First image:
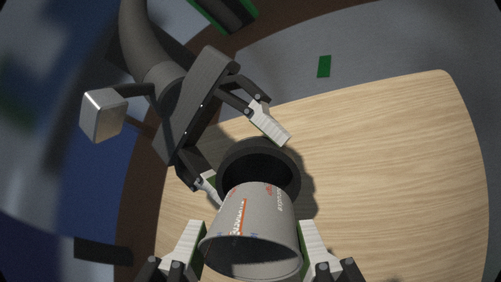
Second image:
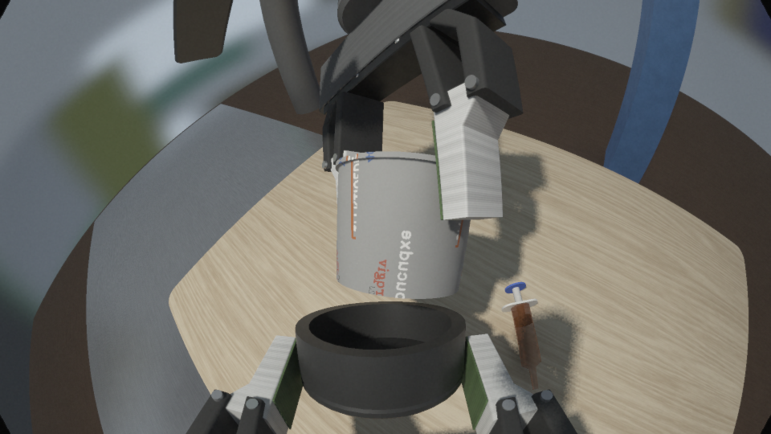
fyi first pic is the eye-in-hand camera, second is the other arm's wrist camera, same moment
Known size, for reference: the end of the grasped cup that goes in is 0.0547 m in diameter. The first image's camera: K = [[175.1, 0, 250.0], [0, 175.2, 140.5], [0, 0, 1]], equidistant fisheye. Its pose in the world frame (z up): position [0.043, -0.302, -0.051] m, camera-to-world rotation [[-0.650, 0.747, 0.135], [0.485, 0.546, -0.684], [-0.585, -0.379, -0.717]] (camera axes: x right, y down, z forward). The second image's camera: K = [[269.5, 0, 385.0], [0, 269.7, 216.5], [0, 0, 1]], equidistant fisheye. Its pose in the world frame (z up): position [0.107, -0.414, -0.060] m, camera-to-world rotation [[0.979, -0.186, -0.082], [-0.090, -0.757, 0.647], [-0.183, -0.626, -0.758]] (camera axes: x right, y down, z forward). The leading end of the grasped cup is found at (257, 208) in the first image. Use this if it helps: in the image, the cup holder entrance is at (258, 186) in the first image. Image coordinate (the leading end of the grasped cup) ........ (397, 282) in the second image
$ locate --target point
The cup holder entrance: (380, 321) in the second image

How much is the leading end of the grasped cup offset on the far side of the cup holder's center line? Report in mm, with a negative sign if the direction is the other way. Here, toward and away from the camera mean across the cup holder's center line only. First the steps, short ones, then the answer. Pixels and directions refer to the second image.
The second image: leading end at (397, 282), cup holder at (380, 321)
The first image: leading end at (257, 208), cup holder at (258, 186)
Let g be the gap along the axis, d the offset away from the second image's camera, and s the offset to the right in the second image
s ≈ 8.3 mm
In the second image it looks 17.2 mm out along the axis: 0.95 g + 0.31 d - 0.01 s = 17.2
In the first image it looks 0.1 mm across the axis (right is positive): 0.81 d - 0.59 s = 0.1
Solving: g = 16.2 mm, d = 6.2 mm
So: 6.2

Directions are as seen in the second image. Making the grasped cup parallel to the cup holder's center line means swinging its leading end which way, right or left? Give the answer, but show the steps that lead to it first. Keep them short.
Leading end at (397, 282)
50 mm back along its center line: (407, 172)
If it were straight, that would be at (394, 172)
The difference has a component of 13.0 px right
At about 2.19 px/mm, that's 13.0 / 2.19 = 5.9 mm
Its rear end leans asin(5.9 / 50) = 7° that way, so its leading end points left
So: Right

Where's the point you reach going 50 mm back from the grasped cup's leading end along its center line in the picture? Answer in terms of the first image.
(248, 264)

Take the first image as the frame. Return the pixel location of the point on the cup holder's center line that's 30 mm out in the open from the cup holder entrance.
(257, 210)

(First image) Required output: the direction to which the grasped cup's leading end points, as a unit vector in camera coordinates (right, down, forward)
[0.14, -0.40, 0.91]

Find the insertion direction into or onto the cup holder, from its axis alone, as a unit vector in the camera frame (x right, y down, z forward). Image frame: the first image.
[0.05, -0.33, 0.94]

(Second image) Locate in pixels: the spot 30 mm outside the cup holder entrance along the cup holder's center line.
(377, 253)

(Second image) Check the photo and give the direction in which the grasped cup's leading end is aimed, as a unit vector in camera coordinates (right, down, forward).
[-0.09, 1.00, -0.04]

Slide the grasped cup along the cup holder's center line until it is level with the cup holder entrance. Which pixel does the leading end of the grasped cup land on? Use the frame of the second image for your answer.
(398, 316)

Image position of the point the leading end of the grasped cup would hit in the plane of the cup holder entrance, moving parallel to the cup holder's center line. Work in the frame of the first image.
(258, 196)

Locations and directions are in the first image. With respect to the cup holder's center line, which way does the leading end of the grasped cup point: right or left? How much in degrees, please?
Right, 5 degrees

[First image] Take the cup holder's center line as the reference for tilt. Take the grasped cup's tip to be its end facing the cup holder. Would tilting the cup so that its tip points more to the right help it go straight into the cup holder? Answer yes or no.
no
